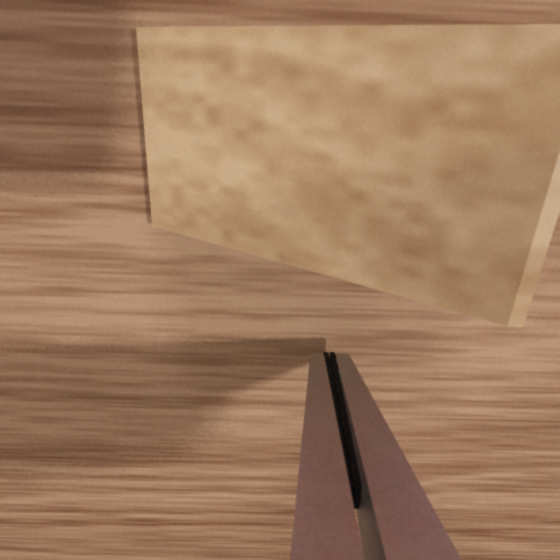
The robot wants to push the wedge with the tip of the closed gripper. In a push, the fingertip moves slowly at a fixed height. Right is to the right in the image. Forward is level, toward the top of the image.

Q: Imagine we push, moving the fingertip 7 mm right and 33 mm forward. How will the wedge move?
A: It slides, and turns counterclockwise by about 10° (seen from above).
